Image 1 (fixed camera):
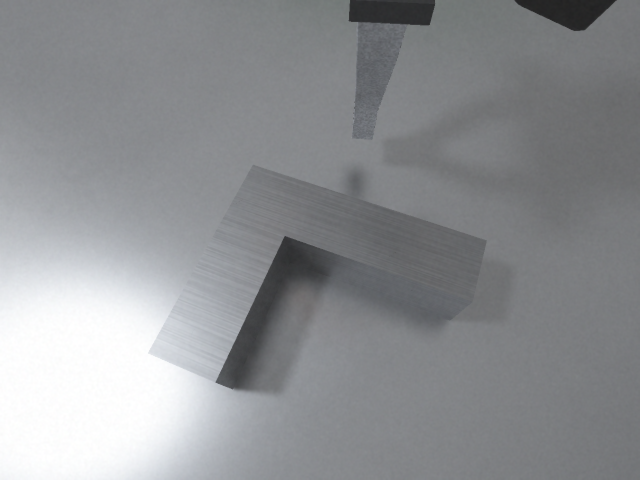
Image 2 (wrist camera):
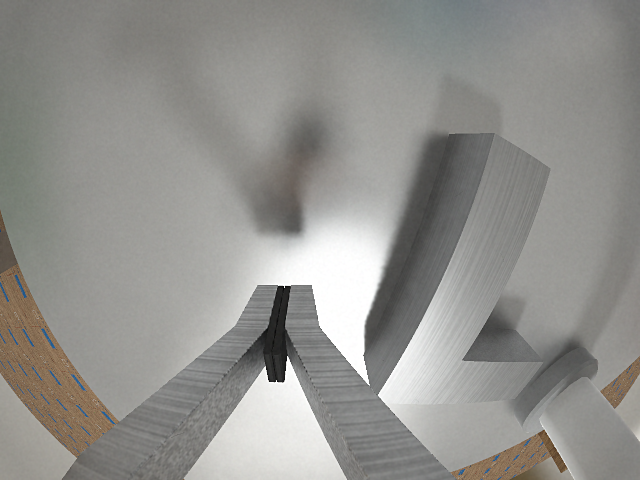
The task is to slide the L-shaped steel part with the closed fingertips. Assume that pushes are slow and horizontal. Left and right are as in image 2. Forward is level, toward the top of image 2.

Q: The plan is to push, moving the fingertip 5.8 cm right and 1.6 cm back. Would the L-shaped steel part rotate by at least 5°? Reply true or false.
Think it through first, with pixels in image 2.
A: The push goes from (285, 298) to (444, 328).
In image 2, it goes mostly right.
The center of mass is at (463, 318). Projected to the push's height, it's at (473, 331).
The push's line passes through the center of mass.
Pushing right, through the center of mass, slides it with almost no turn.
Answer: false
